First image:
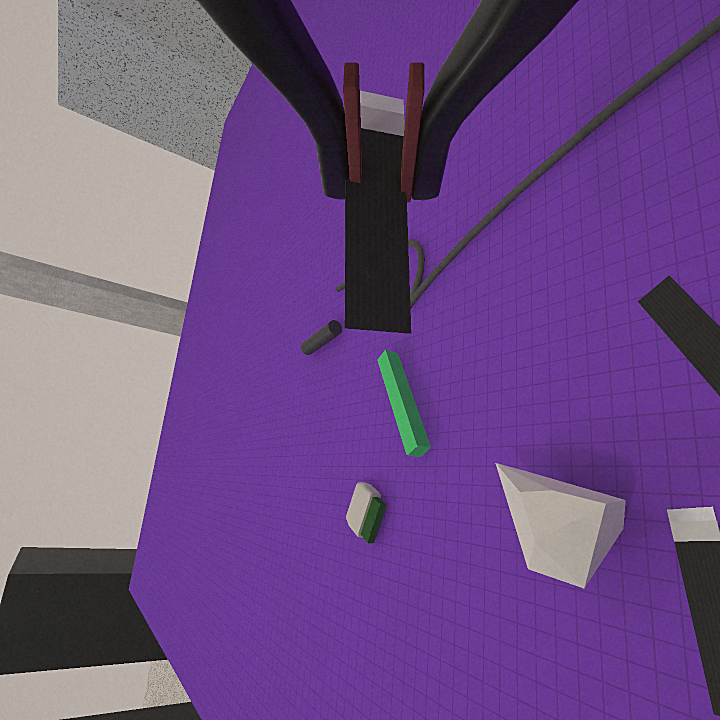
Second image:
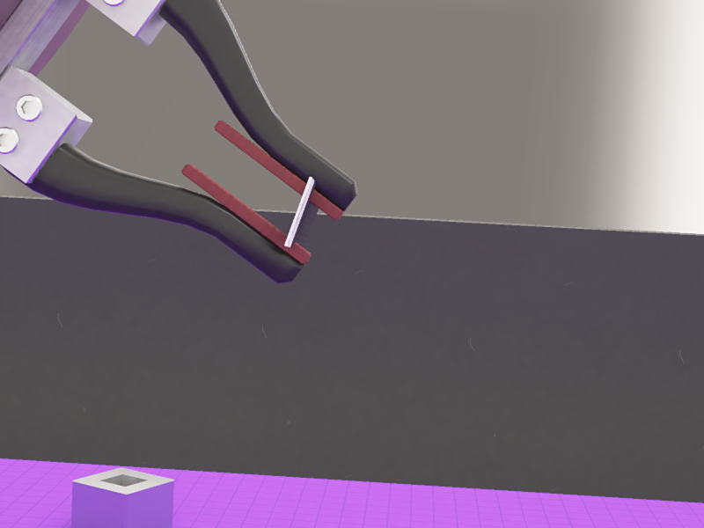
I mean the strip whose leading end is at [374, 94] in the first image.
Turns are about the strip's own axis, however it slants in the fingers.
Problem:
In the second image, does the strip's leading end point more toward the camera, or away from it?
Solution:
Toward
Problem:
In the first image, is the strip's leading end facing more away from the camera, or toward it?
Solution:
Away
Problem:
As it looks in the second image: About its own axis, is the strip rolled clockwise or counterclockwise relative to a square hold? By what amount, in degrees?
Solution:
Counterclockwise, 17 degrees
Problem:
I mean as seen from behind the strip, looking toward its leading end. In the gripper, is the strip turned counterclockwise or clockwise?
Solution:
Clockwise
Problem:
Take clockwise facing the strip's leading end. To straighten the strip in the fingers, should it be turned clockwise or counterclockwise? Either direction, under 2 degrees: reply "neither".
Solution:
Clockwise
